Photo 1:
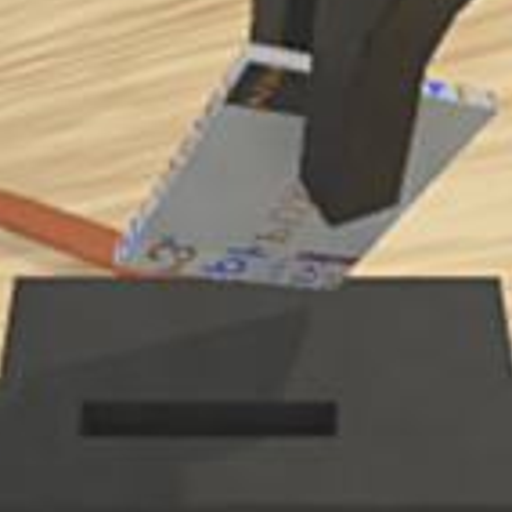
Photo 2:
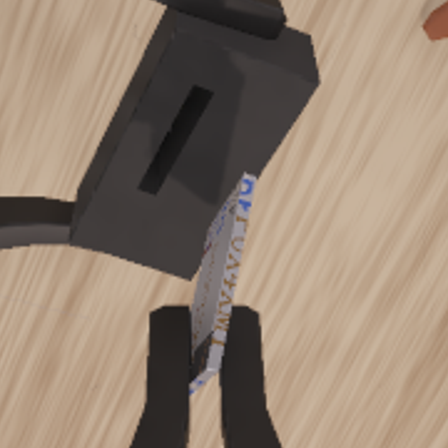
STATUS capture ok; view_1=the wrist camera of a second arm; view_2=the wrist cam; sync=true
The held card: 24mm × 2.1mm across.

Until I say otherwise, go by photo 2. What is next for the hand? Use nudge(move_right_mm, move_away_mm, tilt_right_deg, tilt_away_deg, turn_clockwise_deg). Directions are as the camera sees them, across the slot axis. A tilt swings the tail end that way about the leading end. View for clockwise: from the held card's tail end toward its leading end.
nudge(-10.1, -6.7, 12, -22, 9)
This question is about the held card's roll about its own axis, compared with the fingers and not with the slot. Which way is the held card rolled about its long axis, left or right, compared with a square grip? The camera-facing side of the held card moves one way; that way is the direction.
right
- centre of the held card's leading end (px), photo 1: [227, 270]
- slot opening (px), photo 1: [207, 419]
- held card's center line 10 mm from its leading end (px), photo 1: [268, 218]
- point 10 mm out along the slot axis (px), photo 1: [204, 366]
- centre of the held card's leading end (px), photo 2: [231, 203]
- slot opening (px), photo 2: [173, 142]
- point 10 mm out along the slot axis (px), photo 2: [172, 179]
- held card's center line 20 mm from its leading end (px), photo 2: [208, 313]
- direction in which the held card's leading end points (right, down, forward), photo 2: [0.23, -0.82, 0.52]
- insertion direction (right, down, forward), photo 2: [0.05, -0.58, 0.81]
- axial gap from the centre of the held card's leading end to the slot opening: 8.3 mm
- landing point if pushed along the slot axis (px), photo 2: [230, 172]
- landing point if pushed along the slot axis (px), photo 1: [228, 316]
